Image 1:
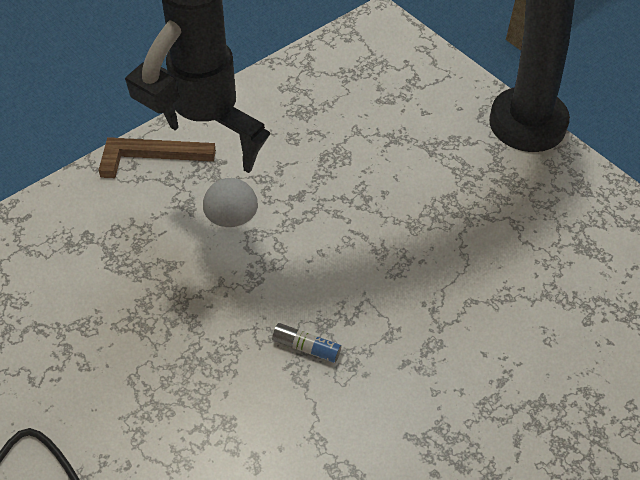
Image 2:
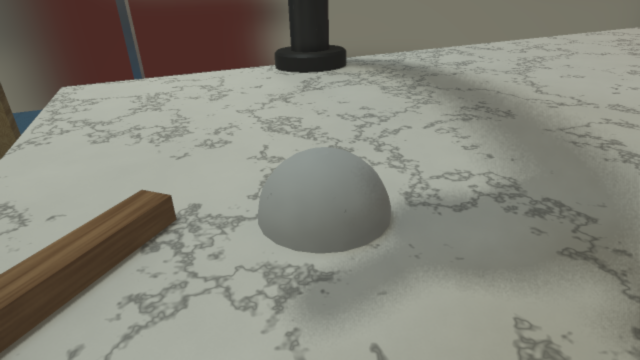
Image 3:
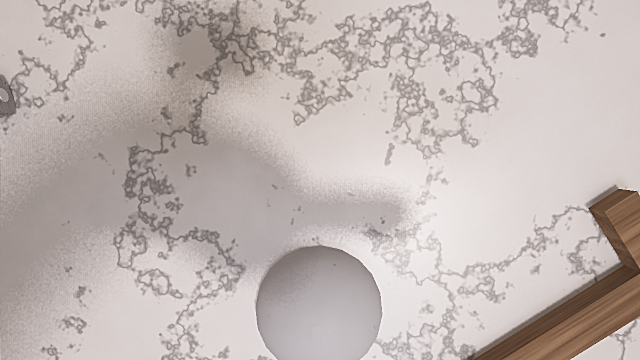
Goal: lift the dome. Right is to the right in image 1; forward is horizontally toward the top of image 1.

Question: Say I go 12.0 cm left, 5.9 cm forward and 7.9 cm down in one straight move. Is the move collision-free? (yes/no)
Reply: yes
